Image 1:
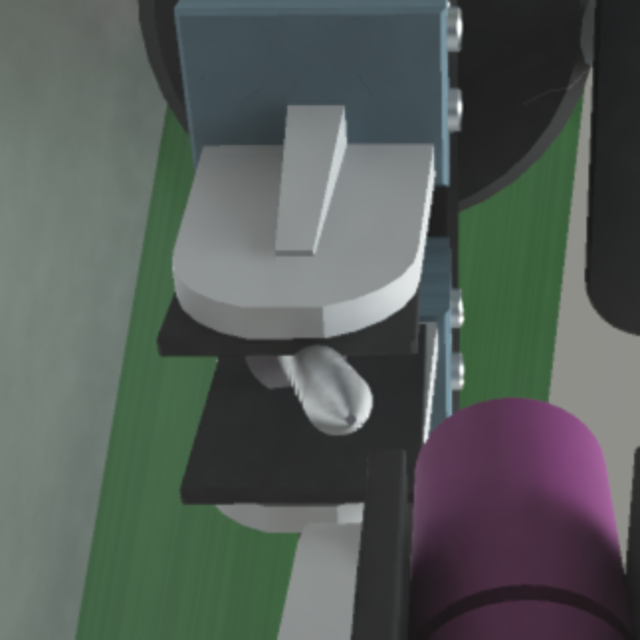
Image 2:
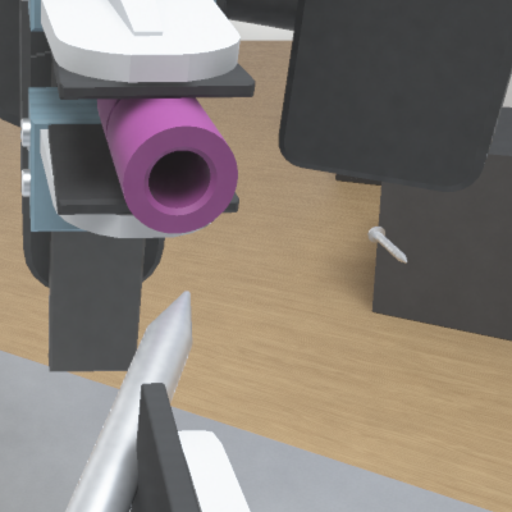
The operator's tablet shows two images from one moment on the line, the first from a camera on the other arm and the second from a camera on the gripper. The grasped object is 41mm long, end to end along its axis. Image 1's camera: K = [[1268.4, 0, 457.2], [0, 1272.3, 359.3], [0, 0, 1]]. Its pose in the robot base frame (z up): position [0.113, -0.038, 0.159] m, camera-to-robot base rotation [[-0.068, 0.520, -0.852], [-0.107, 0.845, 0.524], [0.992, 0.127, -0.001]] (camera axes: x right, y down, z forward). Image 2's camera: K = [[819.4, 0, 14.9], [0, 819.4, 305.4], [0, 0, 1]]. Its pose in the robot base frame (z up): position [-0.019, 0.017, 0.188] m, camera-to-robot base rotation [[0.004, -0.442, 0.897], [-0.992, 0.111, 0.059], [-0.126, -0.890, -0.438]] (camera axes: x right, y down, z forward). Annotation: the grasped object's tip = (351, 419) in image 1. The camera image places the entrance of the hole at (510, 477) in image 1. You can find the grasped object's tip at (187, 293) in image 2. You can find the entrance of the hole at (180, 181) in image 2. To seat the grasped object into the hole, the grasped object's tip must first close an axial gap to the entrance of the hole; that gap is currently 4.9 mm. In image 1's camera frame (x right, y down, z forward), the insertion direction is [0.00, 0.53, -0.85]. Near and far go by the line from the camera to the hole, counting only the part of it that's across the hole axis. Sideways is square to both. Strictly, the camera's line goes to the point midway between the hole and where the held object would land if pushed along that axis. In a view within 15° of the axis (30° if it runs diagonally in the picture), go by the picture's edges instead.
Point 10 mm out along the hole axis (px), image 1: (504, 380)
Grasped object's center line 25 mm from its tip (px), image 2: (100, 503)

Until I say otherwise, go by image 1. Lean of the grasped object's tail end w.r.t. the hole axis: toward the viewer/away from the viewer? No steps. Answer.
Away

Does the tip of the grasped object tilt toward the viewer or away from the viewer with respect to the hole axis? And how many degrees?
Toward, 25°
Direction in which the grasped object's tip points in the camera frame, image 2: [0.40, -0.63, 0.67]
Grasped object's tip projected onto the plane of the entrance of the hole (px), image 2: (177, 269)

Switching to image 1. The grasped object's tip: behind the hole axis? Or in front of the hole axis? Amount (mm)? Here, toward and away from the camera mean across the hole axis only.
0 mm
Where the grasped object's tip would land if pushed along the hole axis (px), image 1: (345, 470)
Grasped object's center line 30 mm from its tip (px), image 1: (305, 356)

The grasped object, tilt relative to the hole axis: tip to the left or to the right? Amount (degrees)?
Right, 11°

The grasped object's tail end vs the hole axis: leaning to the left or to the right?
Left
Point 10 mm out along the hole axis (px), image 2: (201, 226)

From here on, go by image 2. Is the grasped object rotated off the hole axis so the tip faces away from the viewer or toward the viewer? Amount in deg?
Toward, 1°

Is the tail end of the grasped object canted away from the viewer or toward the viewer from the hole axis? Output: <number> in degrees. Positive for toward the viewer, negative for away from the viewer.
-1
